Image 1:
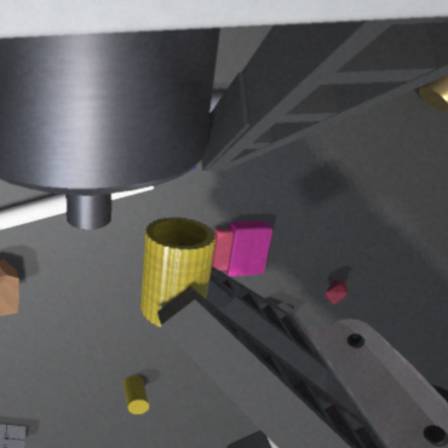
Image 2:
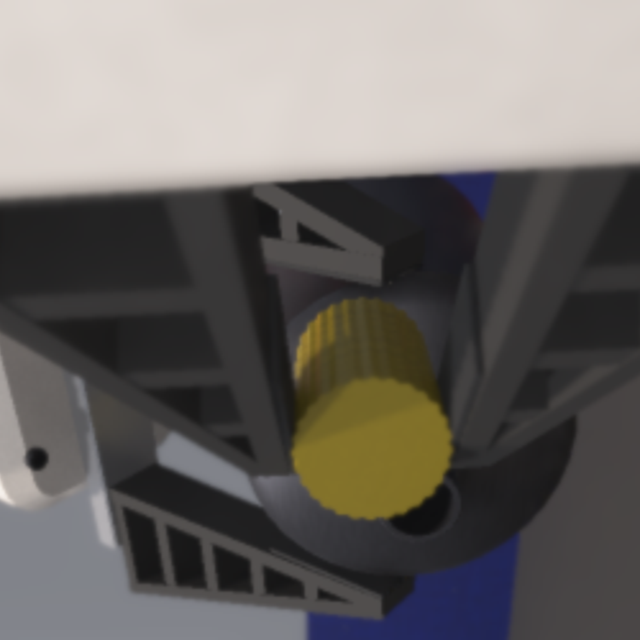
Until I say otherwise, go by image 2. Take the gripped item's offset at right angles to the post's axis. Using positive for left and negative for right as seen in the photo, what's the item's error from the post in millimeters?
+4.7 mm

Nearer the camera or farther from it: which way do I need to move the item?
Farther from it.
